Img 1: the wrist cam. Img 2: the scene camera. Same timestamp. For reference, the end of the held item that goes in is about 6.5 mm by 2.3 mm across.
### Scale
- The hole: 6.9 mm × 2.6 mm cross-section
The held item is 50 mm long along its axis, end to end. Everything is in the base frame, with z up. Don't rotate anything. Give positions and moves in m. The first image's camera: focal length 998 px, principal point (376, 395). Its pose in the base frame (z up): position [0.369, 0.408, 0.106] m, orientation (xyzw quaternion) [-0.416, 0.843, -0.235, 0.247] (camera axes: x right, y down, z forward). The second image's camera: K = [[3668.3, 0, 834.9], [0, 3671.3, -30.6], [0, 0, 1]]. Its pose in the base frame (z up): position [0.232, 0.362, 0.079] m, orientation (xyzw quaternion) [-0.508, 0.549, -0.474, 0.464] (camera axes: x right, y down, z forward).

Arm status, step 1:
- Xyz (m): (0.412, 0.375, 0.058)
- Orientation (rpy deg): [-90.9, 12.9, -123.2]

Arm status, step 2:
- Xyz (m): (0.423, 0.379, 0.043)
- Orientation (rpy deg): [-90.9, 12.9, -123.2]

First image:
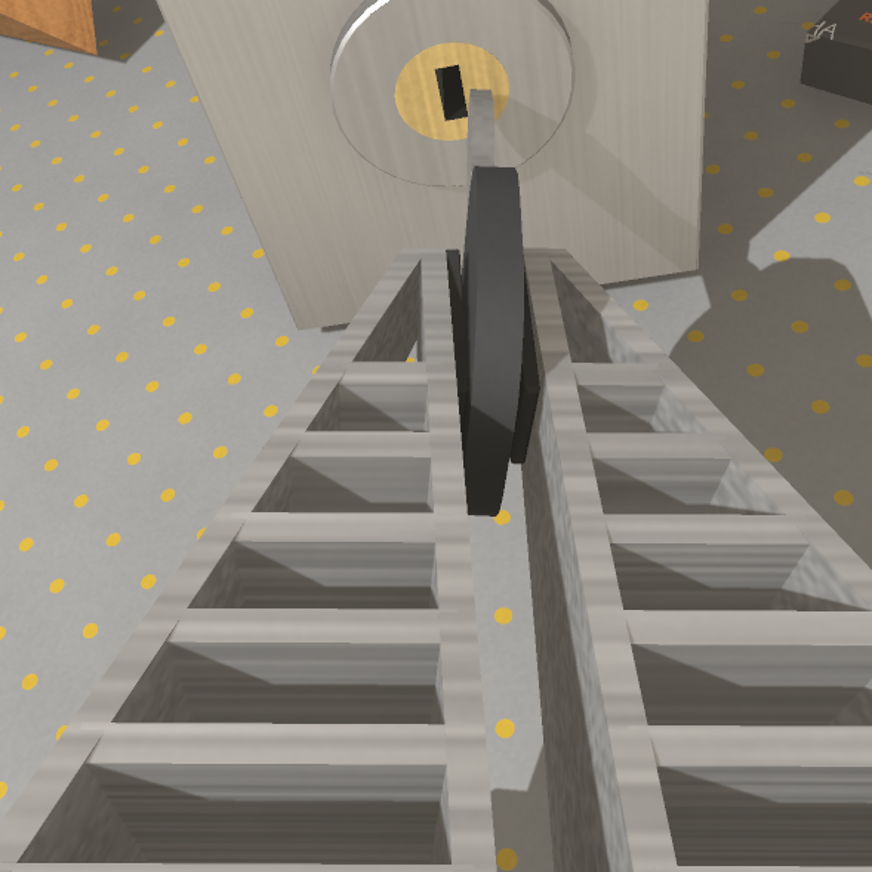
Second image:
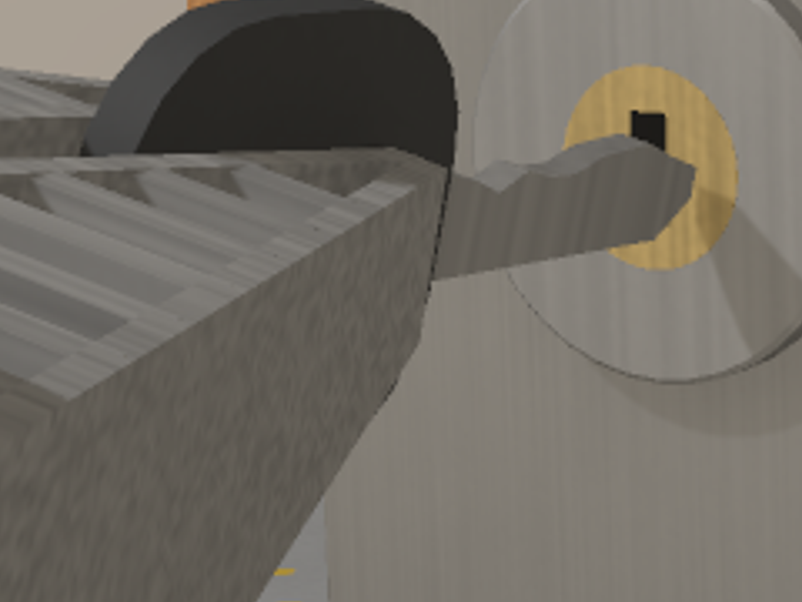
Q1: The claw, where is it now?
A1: (0.423, 0.379, 0.043)
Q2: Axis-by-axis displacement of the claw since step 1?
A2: (0.011, 0.004, -0.015)
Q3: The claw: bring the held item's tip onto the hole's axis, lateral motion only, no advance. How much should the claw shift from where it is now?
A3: (0.002, 0.002, 0.000)
